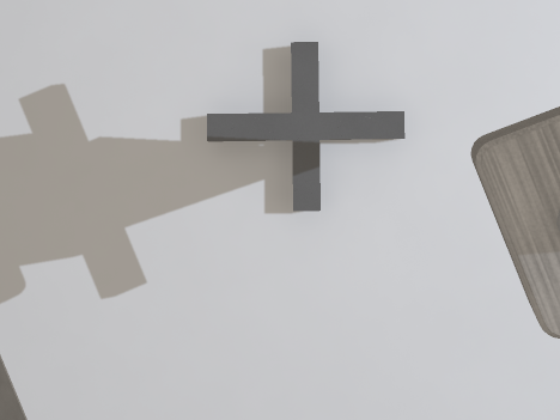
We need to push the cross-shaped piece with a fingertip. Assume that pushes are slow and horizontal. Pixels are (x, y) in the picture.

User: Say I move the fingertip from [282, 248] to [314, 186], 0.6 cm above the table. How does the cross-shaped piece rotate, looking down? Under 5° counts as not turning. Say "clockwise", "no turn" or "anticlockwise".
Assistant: anticlockwise
